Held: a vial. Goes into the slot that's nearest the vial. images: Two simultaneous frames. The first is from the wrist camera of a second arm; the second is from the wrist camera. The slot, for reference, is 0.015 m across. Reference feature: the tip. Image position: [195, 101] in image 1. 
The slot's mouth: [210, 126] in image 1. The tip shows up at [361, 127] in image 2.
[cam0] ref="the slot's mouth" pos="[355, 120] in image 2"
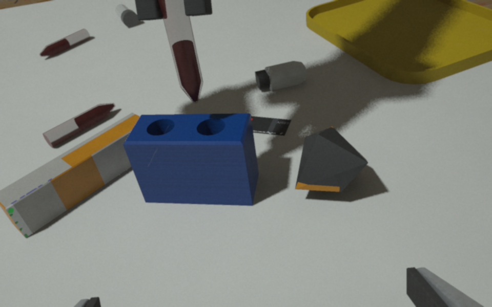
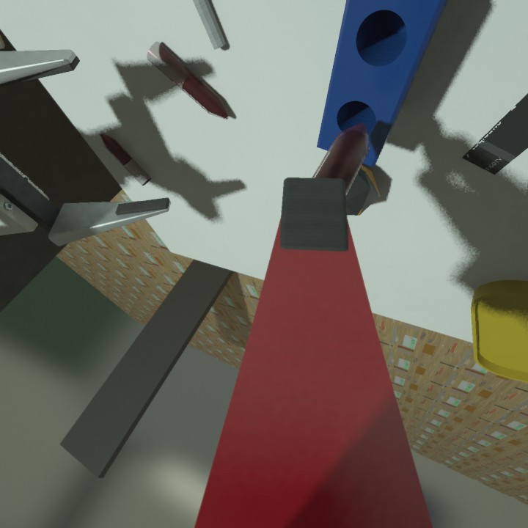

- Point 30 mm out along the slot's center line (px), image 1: [199, 74]
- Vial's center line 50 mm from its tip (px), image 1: [173, 3]
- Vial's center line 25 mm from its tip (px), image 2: [335, 174]
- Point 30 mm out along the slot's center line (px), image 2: [327, 171]
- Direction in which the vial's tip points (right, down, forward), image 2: [0.46, -0.77, 0.44]
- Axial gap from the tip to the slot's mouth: 12.3 mm
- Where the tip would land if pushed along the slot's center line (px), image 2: [372, 107]
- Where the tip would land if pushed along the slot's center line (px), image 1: [200, 121]

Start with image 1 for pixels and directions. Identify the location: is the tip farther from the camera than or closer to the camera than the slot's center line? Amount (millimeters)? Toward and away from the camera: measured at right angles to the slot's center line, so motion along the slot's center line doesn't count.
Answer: Farther, 6.5 mm

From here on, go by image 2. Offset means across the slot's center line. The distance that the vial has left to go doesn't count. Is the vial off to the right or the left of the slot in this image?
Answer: The right

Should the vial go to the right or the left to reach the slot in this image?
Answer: The left
